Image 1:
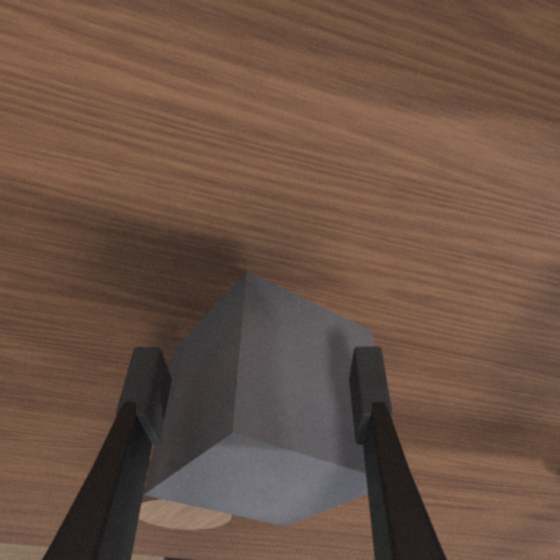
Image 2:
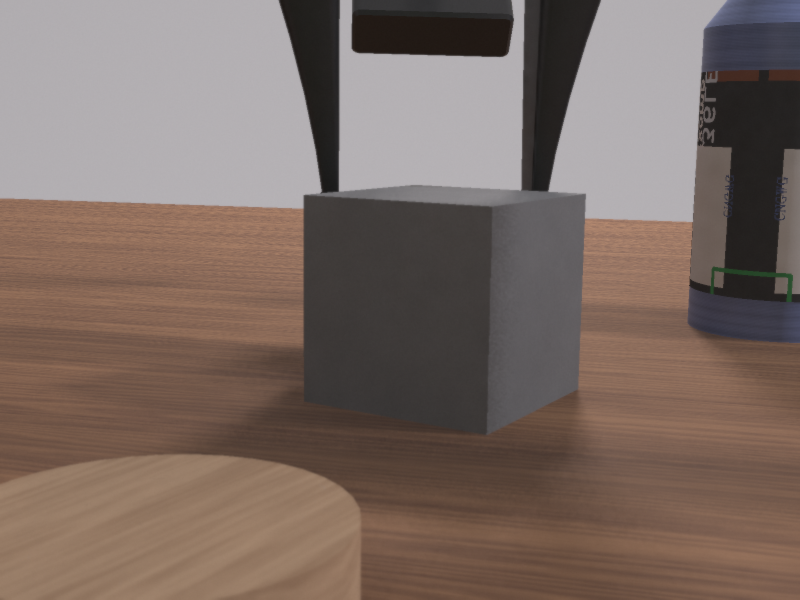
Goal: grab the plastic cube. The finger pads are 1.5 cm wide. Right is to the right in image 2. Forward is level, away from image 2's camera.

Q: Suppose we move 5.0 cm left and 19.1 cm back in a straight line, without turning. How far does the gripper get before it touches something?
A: About 1.0 cm
